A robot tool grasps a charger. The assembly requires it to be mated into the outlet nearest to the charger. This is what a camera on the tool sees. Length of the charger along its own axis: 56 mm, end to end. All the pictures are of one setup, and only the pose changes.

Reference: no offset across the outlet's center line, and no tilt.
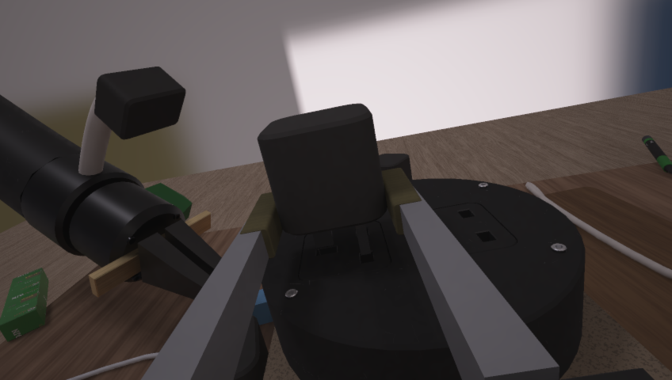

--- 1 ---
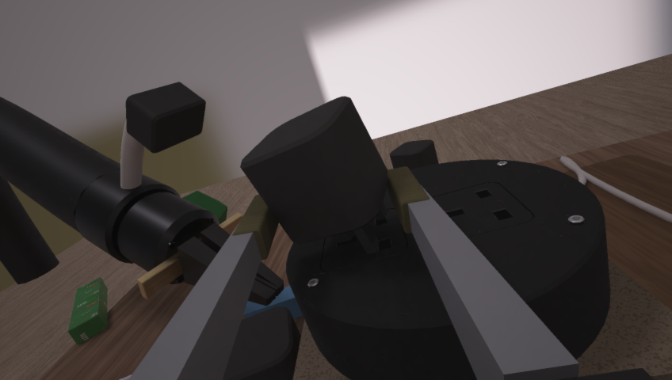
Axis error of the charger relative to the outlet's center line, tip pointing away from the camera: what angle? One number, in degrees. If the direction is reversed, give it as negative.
+3
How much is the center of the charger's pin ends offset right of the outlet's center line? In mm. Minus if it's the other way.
-1.2
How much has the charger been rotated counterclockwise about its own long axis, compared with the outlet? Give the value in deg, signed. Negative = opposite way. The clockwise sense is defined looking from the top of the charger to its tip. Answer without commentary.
-17
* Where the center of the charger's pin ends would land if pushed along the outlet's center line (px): [361, 241]
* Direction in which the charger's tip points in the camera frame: [0.48, 0.80, 0.36]

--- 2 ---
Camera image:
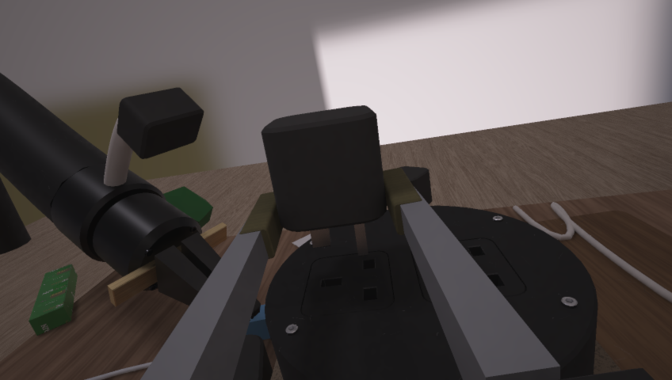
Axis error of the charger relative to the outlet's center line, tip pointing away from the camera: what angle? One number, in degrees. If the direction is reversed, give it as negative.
-2
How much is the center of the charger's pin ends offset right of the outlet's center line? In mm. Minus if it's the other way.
-0.5
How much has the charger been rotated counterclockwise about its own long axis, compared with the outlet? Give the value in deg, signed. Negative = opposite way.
+4
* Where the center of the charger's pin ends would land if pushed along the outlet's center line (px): [345, 274]
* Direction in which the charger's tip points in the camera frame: [0.15, 0.95, 0.29]

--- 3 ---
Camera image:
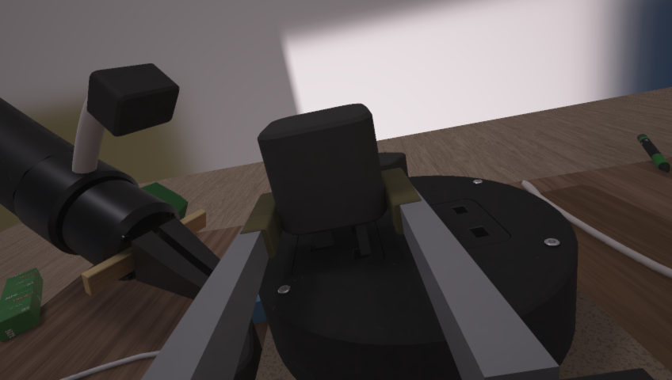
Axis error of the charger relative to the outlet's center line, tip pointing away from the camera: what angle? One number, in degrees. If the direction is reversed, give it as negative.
0
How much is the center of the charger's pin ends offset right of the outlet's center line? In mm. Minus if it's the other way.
+2.3
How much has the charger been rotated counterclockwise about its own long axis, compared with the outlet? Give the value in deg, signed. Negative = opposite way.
0
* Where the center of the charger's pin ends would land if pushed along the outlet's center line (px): [342, 242]
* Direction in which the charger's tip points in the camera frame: [0.20, 0.92, 0.33]

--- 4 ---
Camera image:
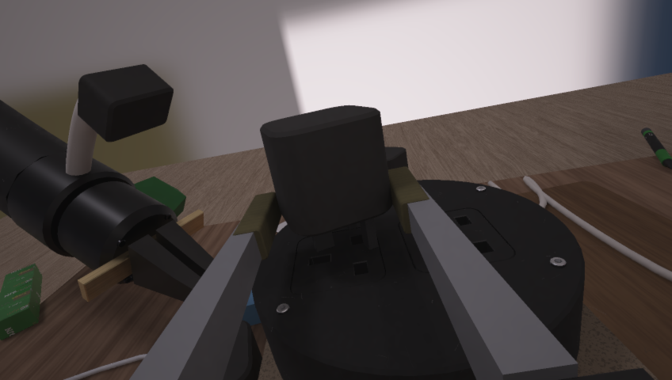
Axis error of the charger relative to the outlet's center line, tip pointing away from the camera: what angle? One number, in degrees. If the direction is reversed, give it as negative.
-3
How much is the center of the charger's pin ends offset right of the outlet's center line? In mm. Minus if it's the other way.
+3.0
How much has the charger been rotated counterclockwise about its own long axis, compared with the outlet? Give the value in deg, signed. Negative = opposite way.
+20
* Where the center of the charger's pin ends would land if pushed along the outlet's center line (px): [342, 249]
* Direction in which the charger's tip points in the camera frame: [0.18, 0.93, 0.32]

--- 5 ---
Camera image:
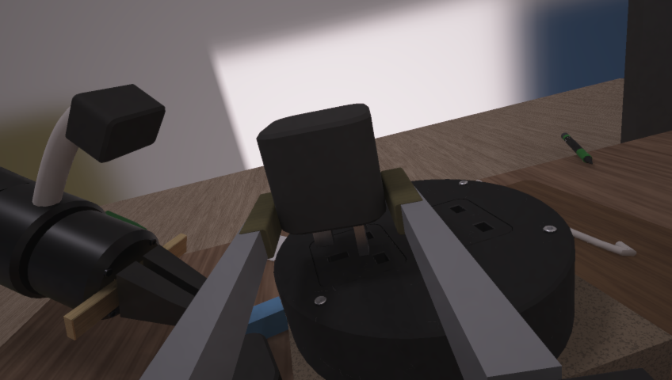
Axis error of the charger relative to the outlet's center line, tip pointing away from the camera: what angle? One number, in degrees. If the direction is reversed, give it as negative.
0
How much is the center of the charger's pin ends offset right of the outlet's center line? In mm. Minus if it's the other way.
-4.0
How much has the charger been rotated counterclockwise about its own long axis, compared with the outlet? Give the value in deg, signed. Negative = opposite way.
-14
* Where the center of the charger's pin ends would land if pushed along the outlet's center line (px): [346, 257]
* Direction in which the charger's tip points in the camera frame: [0.20, 0.92, 0.33]

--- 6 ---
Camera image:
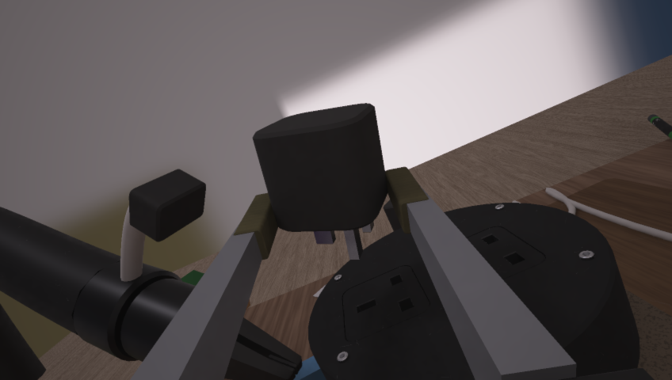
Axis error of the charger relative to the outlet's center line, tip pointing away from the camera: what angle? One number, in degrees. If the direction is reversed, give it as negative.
+9
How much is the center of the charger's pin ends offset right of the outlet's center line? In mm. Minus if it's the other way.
-4.5
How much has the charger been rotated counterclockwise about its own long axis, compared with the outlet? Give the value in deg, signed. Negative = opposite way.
-22
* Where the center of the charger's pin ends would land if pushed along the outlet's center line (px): [371, 302]
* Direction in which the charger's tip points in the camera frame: [0.20, 0.92, 0.33]

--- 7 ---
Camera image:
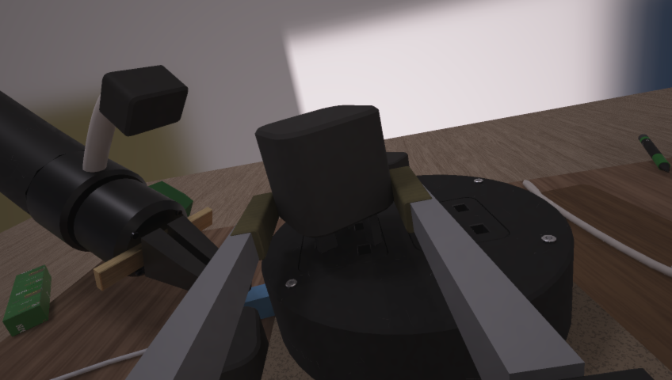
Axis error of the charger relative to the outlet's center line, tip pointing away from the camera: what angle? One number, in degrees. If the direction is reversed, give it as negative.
0
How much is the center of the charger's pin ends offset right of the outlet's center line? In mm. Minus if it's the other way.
+0.3
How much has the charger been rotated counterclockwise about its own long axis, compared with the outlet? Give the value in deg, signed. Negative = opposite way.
+28
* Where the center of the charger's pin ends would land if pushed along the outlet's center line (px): [343, 245]
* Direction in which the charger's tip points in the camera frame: [0.21, 0.92, 0.33]
